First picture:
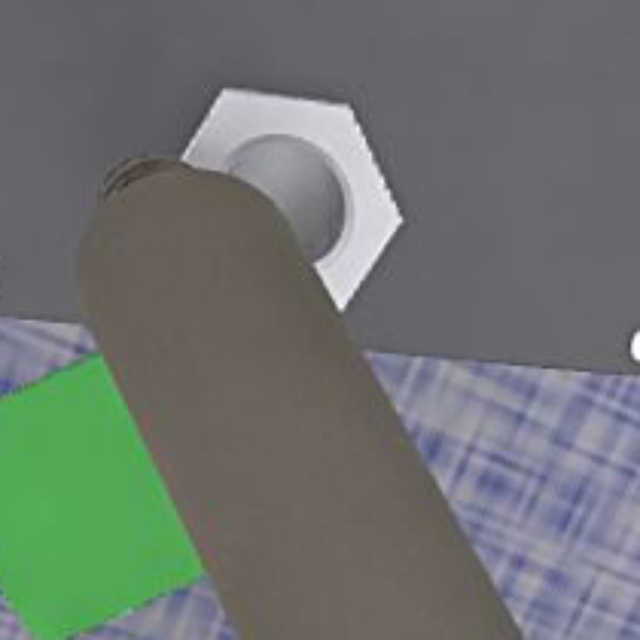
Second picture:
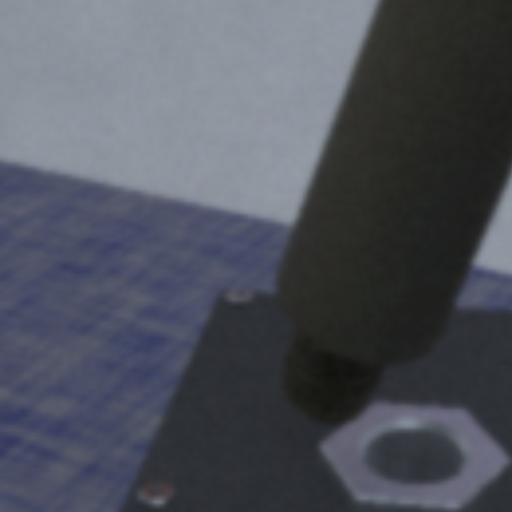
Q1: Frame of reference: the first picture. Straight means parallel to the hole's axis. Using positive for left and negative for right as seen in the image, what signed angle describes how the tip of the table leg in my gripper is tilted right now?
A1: 15.2°
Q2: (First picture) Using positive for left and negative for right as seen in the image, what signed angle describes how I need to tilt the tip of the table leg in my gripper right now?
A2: -15.2°
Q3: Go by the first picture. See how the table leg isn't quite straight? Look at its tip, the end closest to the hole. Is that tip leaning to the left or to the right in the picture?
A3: Left
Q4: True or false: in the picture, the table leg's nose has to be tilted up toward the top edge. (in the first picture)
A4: False
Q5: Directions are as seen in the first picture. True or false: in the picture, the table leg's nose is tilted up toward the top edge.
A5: True
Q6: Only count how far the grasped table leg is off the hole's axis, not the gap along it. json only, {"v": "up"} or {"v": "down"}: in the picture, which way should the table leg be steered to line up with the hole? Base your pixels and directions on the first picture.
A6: {"v": "down"}
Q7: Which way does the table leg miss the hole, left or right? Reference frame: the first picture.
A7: left
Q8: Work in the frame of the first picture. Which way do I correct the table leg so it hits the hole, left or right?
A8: right
